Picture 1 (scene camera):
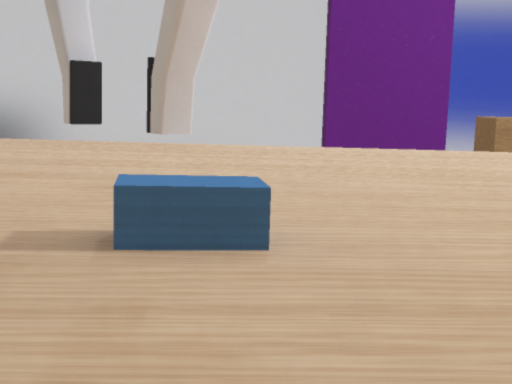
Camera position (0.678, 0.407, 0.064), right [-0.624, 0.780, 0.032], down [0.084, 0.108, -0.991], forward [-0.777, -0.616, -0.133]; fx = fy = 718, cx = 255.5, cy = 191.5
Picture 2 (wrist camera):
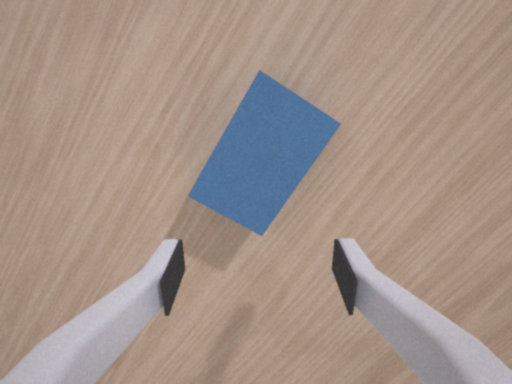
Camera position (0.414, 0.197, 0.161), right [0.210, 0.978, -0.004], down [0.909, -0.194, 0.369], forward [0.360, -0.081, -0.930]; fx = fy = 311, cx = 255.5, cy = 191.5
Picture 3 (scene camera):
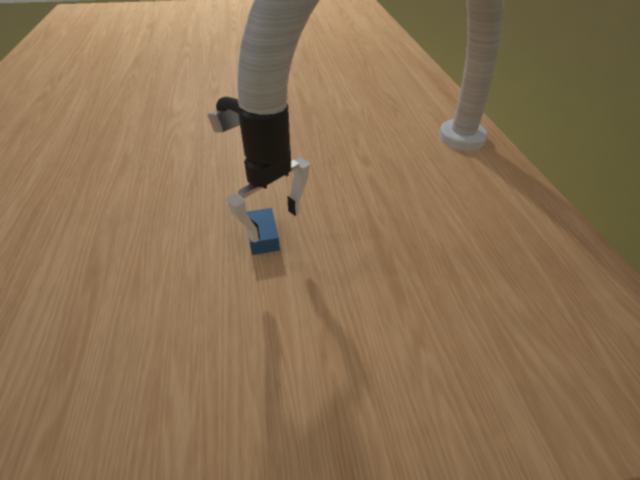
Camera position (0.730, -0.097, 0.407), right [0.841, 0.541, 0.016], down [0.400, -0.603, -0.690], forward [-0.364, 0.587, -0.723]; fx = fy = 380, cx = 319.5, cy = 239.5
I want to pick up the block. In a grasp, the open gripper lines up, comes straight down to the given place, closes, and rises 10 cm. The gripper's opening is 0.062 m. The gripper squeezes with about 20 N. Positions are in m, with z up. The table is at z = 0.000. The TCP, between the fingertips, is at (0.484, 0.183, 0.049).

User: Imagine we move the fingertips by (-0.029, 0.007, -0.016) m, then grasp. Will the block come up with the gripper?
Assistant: No.
